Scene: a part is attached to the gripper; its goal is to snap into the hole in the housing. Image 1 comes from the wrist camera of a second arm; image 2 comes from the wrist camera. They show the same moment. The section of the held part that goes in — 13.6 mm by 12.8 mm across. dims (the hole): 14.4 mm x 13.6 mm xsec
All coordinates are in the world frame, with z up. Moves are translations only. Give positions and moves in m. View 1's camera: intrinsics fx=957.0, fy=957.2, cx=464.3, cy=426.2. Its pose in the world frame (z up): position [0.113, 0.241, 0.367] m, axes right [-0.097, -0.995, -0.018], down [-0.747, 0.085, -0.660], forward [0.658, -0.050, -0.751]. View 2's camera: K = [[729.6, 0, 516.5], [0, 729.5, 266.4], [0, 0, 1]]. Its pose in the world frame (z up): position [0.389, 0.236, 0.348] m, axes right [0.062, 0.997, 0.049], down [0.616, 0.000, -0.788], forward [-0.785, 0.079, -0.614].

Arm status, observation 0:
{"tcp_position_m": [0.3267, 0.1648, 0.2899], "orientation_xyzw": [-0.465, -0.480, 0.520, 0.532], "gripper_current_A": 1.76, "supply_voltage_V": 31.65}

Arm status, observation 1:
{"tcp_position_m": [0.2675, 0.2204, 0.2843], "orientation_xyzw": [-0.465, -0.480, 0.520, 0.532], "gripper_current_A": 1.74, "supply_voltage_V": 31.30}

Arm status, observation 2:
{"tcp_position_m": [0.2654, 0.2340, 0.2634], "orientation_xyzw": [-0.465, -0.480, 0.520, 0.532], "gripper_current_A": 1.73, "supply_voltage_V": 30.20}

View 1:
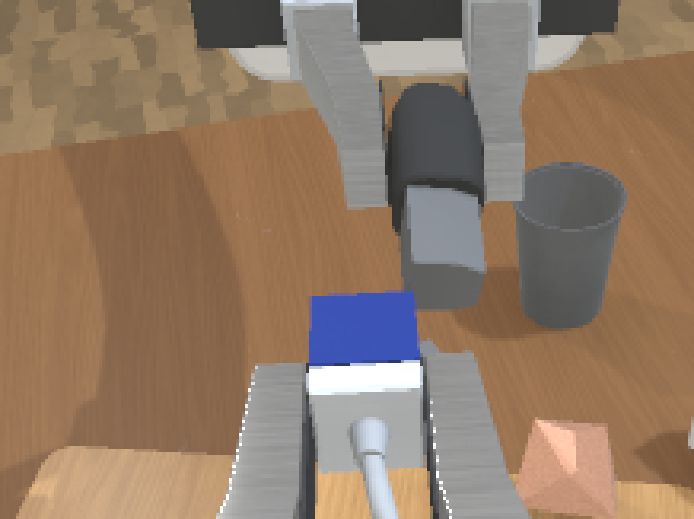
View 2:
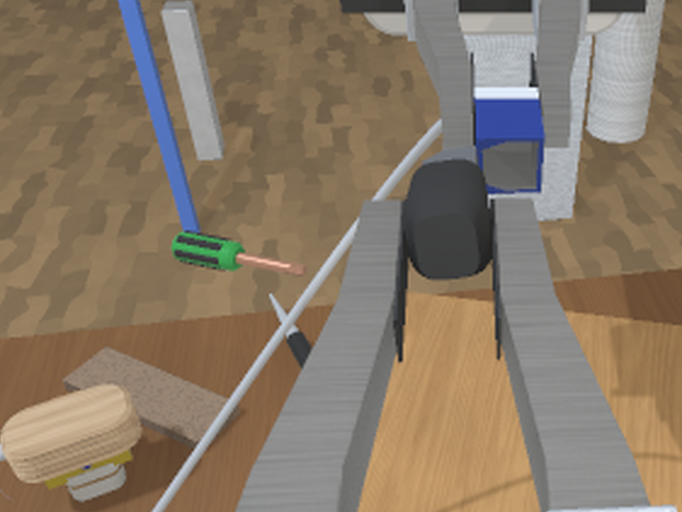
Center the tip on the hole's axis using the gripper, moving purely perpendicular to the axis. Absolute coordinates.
[0.2652, 0.2480, 0.2609]
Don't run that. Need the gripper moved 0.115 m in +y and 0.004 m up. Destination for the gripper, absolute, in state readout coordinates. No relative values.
[0.2654, 0.3490, 0.2674]
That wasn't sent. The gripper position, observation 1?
[0.2675, 0.2204, 0.2843]
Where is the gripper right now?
[0.2654, 0.2340, 0.2634]
